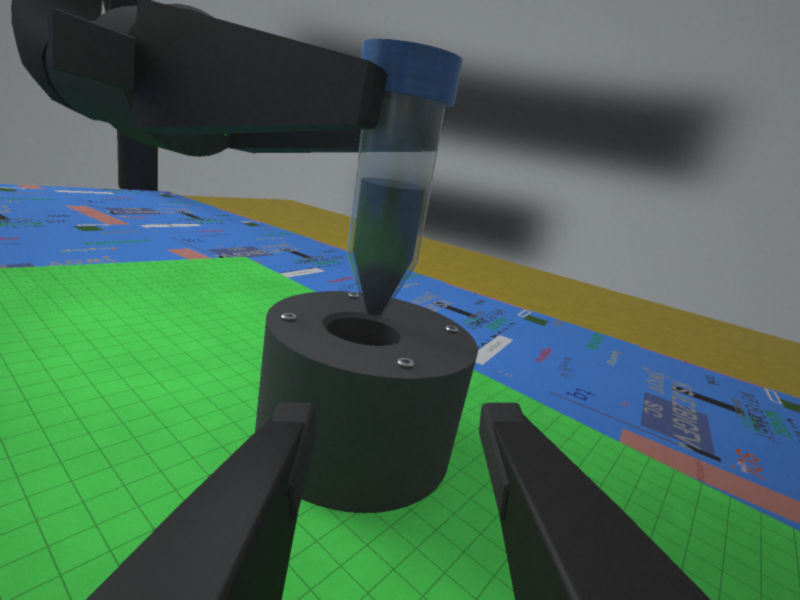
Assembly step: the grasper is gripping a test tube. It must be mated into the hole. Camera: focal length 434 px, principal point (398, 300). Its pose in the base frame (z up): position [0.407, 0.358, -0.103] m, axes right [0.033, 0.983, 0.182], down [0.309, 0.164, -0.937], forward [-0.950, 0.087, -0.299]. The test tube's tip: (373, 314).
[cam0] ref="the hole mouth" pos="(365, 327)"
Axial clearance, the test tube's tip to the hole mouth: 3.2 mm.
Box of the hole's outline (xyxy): [327, 313, 401, 343]
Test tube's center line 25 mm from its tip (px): (383, 250)
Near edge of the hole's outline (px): (362, 342)
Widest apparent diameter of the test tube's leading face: 17 px
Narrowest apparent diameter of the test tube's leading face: 7 px
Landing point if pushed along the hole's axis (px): (372, 322)
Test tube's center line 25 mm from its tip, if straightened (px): (385, 250)
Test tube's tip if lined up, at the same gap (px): (366, 319)
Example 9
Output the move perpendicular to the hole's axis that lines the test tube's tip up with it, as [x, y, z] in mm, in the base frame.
[6.0, -2.6, 0.0]
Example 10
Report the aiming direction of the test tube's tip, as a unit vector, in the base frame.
[-0.06, 0.03, -1.00]
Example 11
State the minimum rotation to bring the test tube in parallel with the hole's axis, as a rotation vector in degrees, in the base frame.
[-2, -3, 0]
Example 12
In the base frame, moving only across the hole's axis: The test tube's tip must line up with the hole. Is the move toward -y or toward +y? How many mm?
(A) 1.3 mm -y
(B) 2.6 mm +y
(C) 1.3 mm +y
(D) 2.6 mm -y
D
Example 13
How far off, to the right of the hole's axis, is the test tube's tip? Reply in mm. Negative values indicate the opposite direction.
+2.5
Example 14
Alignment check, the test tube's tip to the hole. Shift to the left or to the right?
Left
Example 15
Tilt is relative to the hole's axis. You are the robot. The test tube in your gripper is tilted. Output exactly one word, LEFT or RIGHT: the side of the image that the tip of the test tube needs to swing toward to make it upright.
LEFT
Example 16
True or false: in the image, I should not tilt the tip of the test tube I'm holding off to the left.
False
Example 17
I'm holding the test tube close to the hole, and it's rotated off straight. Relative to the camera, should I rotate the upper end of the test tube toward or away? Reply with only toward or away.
away
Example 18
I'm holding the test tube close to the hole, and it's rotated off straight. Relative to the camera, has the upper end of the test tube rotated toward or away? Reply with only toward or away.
toward
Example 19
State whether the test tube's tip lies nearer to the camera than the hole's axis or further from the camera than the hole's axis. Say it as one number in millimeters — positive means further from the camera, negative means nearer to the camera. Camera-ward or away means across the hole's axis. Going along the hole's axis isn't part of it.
+6.1
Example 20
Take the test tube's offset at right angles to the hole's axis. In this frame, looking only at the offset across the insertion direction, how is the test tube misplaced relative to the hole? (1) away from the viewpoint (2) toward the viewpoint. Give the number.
1
